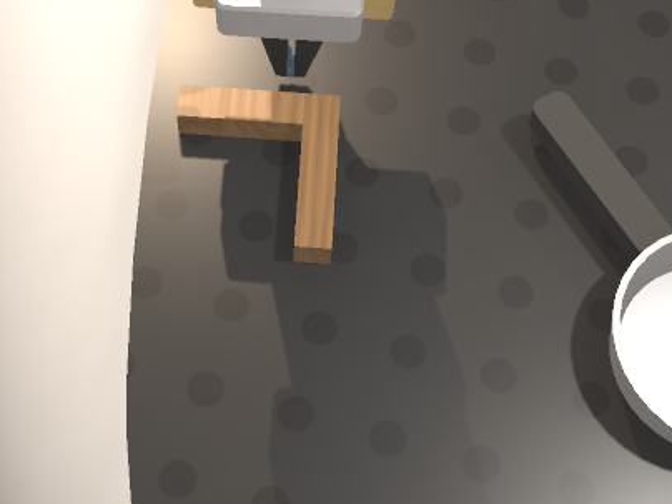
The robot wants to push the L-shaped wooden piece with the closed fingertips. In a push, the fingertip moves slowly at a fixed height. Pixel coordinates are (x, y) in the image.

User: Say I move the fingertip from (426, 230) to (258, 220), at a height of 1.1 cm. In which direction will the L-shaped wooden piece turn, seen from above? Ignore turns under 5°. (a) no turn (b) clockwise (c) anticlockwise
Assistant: b
